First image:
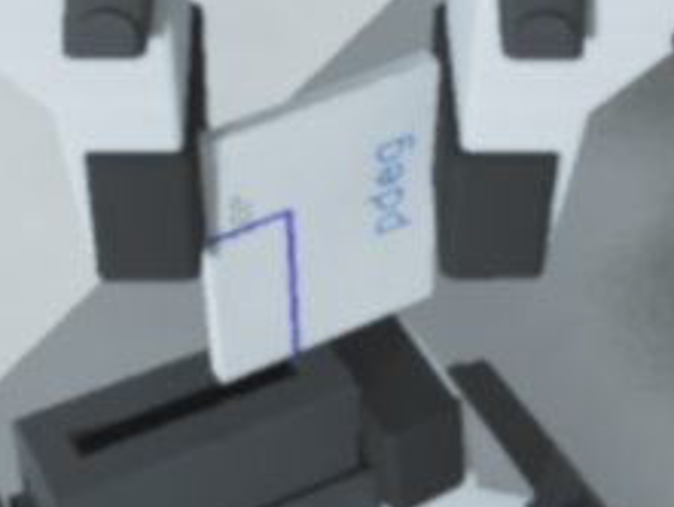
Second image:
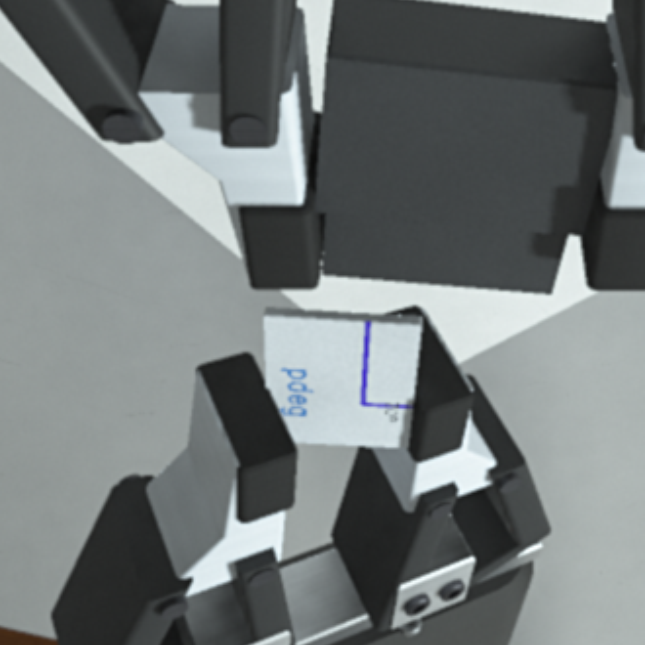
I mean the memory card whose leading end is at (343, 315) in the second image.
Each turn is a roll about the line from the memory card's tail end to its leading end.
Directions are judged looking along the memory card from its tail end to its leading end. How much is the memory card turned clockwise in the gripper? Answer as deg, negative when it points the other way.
-26.9

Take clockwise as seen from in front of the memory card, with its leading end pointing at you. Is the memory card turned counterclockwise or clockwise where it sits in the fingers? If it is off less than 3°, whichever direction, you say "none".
Clockwise
